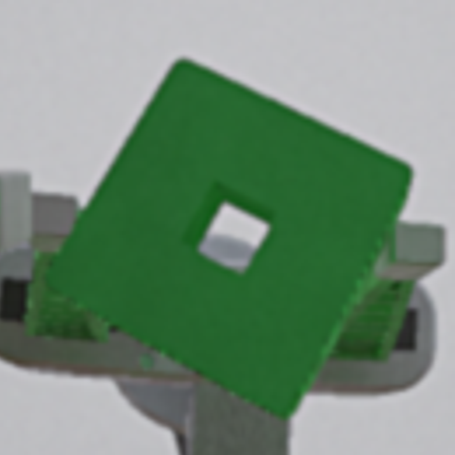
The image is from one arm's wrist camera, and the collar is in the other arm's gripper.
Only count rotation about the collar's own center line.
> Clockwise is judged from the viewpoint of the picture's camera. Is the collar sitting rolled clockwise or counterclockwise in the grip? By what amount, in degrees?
Clockwise, 25°
